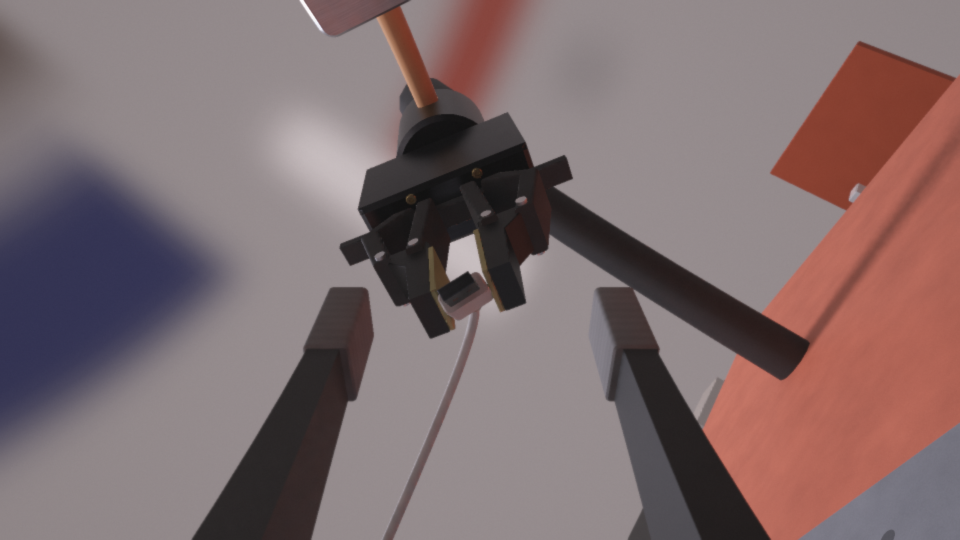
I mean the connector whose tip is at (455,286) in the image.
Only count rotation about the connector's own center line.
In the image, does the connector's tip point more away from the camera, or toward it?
toward
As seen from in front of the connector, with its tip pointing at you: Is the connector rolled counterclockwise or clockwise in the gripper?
counterclockwise
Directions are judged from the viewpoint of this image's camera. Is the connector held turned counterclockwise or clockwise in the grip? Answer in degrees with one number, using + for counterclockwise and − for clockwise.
+12
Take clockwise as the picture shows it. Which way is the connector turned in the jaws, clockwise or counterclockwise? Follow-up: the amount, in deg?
counterclockwise, 12°
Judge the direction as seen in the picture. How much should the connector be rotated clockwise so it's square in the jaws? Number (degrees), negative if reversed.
+12
